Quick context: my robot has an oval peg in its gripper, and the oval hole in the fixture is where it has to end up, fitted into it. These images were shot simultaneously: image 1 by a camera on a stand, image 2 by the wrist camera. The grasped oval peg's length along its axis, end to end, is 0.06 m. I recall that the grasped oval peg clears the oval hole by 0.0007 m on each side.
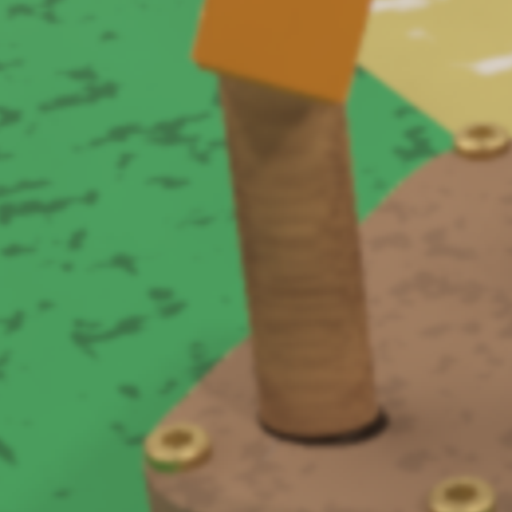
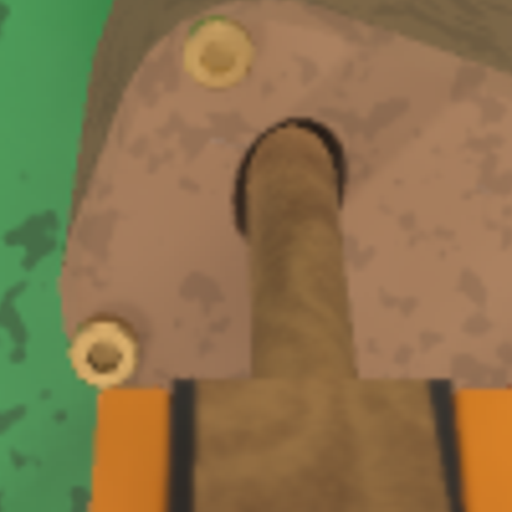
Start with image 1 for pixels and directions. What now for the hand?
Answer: Roll the oval peg 21 deg clockwise, as seen from its tail end. Then push it straight in.

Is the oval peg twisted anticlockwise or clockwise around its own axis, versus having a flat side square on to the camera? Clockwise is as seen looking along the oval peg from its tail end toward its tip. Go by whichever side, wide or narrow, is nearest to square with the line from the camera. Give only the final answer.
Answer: Clockwise
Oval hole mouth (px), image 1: (322, 418)
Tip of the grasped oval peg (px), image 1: (319, 416)
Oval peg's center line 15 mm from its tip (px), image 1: (301, 255)
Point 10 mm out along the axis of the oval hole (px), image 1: (310, 312)
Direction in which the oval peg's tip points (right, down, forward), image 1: [0.04, 0.84, 0.54]
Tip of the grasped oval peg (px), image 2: (291, 185)
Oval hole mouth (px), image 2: (289, 187)
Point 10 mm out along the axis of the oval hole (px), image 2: (293, 246)
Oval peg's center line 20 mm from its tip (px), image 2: (299, 309)
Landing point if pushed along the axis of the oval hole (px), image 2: (291, 184)
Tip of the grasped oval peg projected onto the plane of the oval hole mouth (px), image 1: (319, 417)
